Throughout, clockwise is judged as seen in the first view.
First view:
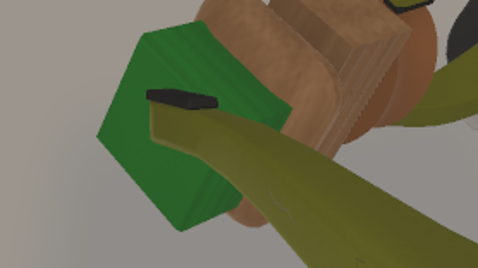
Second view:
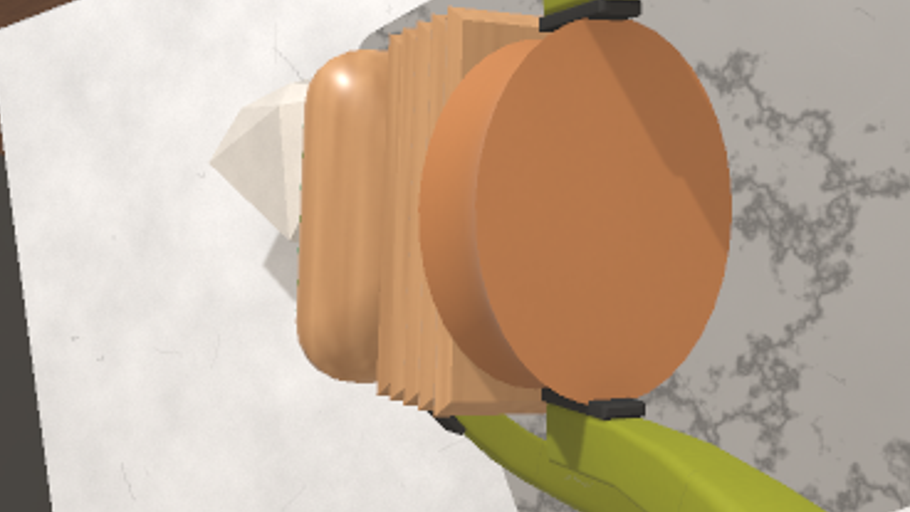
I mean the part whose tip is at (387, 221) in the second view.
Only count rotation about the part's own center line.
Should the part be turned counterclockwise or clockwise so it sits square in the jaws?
clockwise
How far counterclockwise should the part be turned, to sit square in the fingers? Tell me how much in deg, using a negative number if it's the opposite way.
-3
